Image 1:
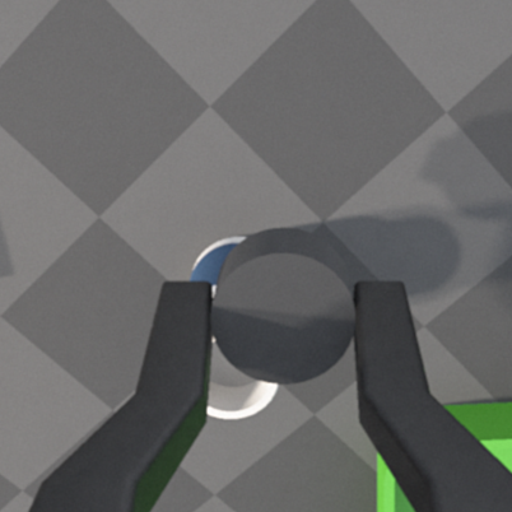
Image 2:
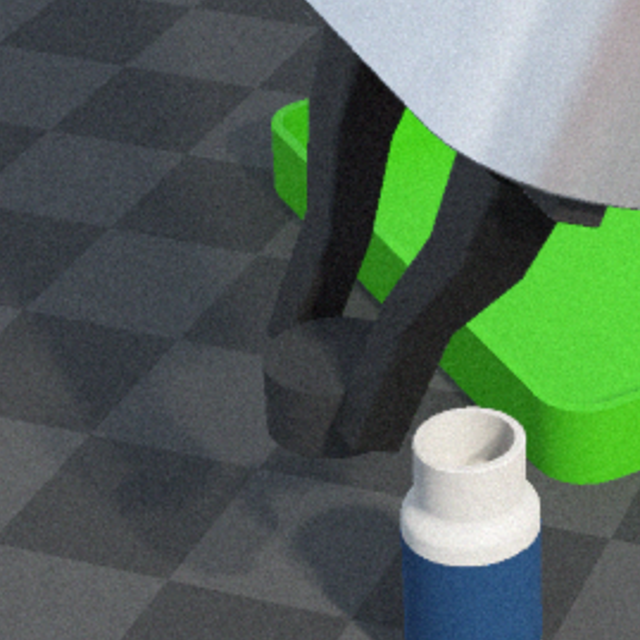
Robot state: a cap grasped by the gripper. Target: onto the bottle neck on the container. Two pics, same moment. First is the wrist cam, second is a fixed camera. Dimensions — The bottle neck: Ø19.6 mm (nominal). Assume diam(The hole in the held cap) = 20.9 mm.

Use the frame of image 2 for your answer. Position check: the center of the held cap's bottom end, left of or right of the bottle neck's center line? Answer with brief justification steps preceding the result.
Leading end at (337, 418), bottle neck at (468, 438)
Gap along the axis ≈ 4.0 mm
Pushed straight on, it lands at (338, 438)
Its miss has a component of 130.2 px left
Scale that way ≈ 5.85 px/mm
Offset = 130.2 / 5.85 = 22.3 mm
=> Left
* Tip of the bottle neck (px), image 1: (229, 376)
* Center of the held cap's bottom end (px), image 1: (283, 290)
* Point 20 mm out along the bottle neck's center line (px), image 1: (222, 432)
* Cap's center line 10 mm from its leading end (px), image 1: (283, 313)
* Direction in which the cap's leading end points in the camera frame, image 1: [0.00, -0.43, 0.90]
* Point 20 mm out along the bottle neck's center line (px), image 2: (466, 340)
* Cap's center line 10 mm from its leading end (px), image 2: (335, 369)
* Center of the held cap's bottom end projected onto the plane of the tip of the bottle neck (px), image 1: (283, 282)
